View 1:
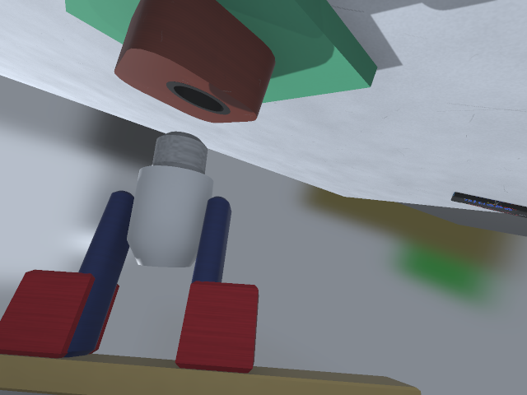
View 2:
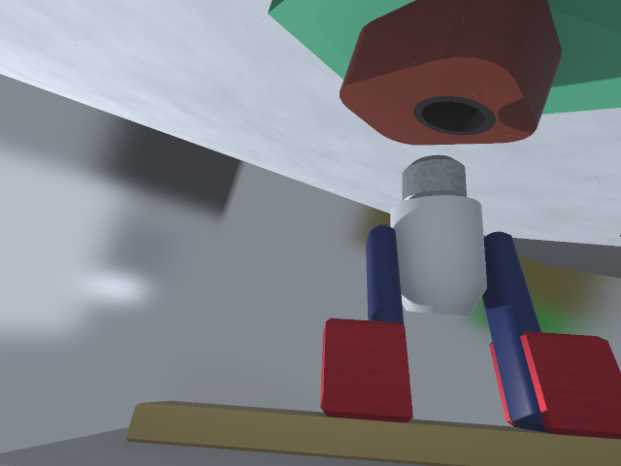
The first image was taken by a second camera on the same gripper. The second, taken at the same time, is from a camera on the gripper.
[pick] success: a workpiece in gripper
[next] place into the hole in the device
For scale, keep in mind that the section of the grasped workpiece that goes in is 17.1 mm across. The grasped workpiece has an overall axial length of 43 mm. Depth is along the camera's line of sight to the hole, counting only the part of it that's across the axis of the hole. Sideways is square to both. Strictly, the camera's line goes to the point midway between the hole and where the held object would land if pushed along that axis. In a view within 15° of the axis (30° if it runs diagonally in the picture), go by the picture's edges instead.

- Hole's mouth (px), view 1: [199, 99]
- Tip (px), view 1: [183, 139]
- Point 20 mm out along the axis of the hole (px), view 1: [181, 154]
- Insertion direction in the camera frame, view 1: [0.32, -0.95, -0.01]
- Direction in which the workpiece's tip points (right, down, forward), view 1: [0.06, -0.97, 0.22]
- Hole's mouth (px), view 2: [452, 117]
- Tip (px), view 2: [432, 164]
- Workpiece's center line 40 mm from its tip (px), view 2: [436, 303]
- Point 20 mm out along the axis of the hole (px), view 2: [429, 181]
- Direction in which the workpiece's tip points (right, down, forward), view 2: [0.06, -0.97, 0.22]
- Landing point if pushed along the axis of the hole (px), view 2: [448, 117]
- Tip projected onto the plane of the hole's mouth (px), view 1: [197, 99]

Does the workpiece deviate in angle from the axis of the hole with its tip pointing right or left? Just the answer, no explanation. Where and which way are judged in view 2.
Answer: Left

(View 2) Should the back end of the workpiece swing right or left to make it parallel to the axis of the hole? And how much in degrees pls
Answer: Left, 18 degrees

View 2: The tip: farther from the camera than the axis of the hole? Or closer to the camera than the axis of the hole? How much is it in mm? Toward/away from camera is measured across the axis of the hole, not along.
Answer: Farther, 0.1 mm

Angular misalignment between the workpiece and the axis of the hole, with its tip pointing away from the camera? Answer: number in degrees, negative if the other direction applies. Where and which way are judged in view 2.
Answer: 9

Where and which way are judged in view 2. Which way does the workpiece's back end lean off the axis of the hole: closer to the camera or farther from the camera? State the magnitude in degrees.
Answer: Closer, 9 degrees
